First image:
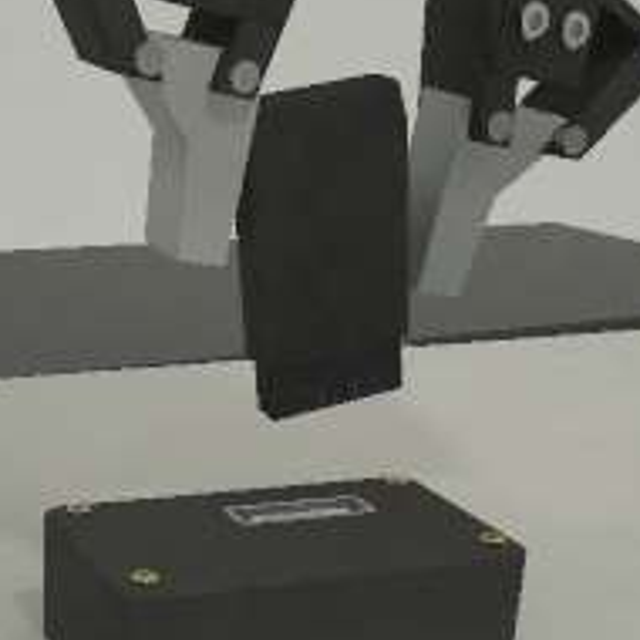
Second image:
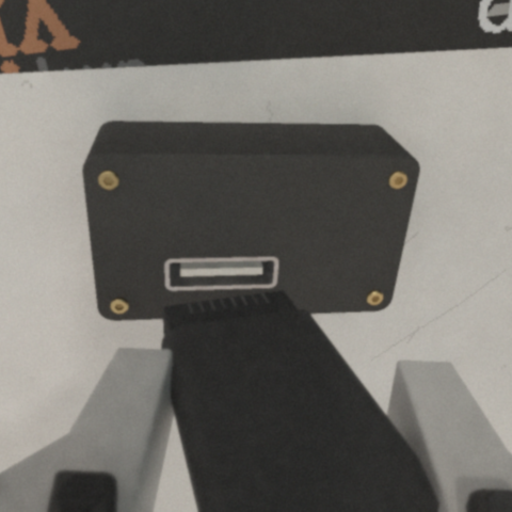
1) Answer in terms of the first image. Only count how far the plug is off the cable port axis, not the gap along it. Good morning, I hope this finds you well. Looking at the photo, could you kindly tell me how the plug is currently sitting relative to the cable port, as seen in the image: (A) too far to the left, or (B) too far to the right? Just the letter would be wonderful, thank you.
B
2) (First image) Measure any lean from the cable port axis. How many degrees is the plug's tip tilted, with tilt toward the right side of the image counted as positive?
7°
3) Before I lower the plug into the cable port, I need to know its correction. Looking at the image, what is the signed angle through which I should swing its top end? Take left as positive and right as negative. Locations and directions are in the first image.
-7°
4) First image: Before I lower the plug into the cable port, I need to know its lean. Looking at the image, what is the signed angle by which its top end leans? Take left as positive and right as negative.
7°
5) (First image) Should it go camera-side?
No.
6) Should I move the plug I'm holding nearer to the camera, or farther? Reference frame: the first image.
I should move it farther.
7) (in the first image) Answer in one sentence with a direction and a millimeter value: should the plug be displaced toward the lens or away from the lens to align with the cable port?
It should be displaced 4.7 mm away from the lens.
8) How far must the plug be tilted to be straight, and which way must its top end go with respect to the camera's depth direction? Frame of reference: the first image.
10 degrees, top end away from the camera
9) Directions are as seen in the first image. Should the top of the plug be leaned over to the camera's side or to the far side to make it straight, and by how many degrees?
To the far side, 10 degrees.
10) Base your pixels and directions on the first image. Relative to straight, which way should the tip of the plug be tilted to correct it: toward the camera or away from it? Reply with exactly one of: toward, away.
toward
